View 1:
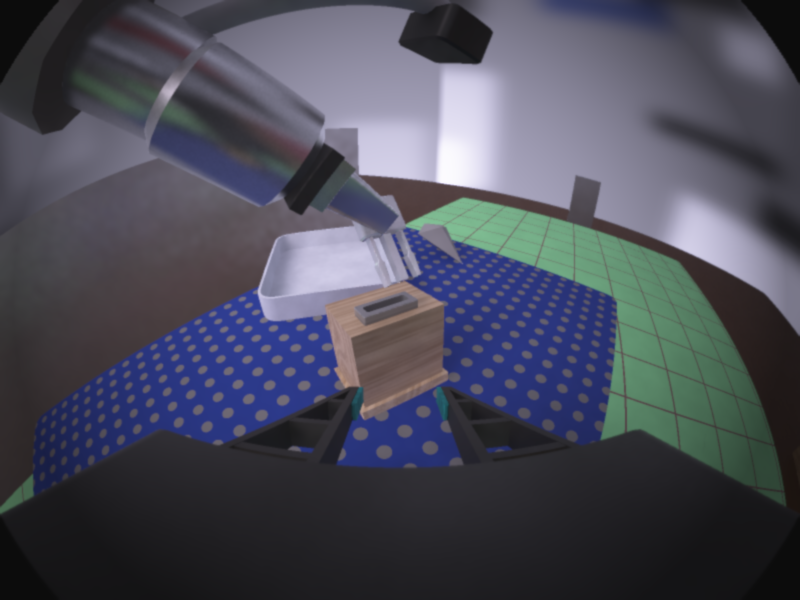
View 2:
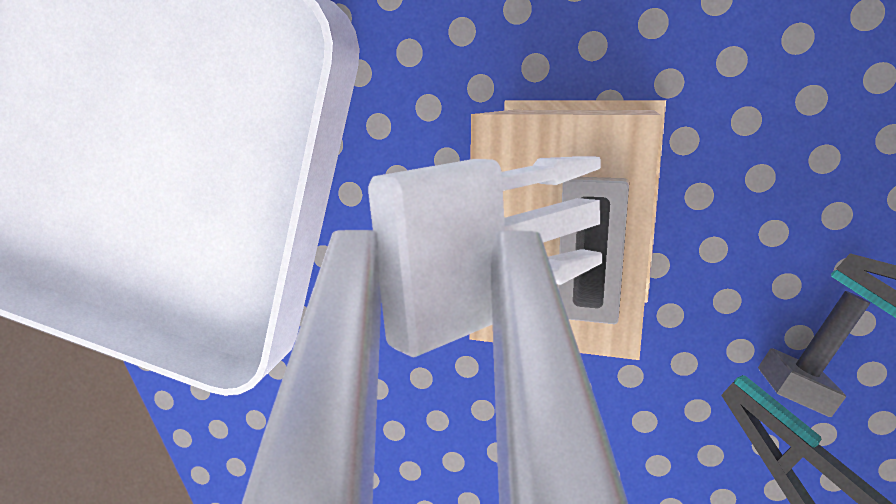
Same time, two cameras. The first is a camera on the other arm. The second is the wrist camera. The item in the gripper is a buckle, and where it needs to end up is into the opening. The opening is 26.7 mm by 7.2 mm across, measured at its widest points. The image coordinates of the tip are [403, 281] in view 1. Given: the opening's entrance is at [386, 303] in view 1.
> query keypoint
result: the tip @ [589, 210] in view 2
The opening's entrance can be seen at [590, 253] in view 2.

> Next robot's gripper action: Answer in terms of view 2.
Tilt the buckle's rear end 32° to the right and 3° toward the top of the picture, pivoting on its tip. Roll it 4° clockwise, as seen from its rear end. Shift the buckle 12.0 mm toward the bottom of the picture. Then slide it straight in.

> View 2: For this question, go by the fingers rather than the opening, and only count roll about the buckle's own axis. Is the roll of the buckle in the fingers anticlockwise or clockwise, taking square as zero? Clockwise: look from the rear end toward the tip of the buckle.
Anticlockwise

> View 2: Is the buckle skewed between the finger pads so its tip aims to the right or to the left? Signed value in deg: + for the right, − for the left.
51
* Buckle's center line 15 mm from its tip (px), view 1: [393, 256]
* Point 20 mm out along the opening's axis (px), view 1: [383, 269]
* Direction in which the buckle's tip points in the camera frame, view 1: [0.37, 0.93, -0.01]
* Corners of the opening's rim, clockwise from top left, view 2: [578, 196], [610, 197], [602, 309], [572, 306]
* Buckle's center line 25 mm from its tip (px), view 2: [507, 234]
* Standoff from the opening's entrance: 10.1 mm
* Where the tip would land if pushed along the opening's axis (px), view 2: [593, 202]
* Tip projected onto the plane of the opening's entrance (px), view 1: [404, 297]

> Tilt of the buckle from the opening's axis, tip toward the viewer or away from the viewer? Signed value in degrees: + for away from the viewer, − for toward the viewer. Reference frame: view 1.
-28

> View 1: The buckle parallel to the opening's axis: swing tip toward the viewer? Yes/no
No

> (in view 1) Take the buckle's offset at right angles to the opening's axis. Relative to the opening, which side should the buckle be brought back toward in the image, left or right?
Left
